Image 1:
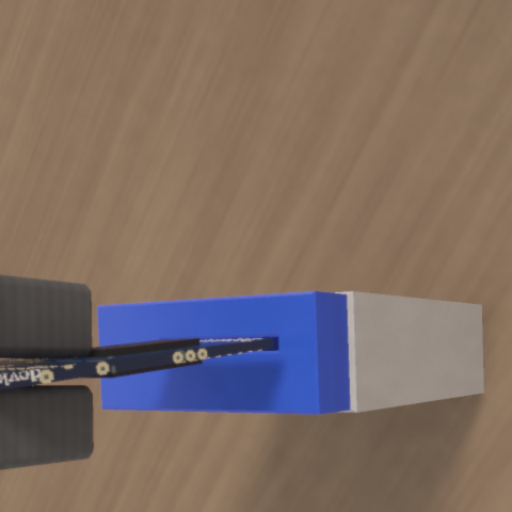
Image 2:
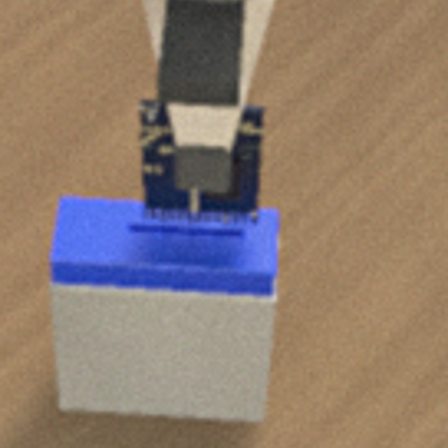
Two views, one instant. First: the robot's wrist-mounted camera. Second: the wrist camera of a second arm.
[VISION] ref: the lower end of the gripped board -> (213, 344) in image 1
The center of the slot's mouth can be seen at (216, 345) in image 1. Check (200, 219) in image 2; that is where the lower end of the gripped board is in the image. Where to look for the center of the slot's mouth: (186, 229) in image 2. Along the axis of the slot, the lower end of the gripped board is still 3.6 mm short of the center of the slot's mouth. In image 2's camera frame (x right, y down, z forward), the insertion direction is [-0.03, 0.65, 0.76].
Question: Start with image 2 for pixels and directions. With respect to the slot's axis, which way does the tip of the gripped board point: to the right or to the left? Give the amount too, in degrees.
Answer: right, 0.9°
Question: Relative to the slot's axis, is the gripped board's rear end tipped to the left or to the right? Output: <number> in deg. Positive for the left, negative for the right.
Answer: 0.9
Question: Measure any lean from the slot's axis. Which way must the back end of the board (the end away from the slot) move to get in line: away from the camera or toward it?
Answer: Away from the camera
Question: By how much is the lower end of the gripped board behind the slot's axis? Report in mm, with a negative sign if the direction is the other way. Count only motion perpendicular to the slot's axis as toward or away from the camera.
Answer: -0.1
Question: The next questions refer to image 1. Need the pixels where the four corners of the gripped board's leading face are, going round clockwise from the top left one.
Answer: (157, 341), (273, 337), (274, 348), (158, 351)
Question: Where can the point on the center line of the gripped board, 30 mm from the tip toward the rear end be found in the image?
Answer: (14, 371)
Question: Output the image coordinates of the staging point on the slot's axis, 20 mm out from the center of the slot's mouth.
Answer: (102, 346)
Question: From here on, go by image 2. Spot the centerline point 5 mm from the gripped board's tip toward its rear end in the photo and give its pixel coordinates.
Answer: (201, 206)
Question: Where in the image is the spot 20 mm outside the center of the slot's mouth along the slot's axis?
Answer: (187, 167)
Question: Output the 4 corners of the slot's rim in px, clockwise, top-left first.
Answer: (129, 222), (244, 229), (243, 236), (128, 229)
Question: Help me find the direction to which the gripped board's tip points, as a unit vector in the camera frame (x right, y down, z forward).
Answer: [-0.01, 0.57, 0.82]
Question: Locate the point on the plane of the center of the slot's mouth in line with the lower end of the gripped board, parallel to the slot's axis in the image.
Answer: (200, 230)
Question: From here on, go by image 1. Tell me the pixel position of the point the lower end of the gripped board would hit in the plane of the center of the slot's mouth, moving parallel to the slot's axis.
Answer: (230, 344)
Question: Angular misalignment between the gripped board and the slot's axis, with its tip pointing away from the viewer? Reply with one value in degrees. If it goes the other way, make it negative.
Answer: -0.6
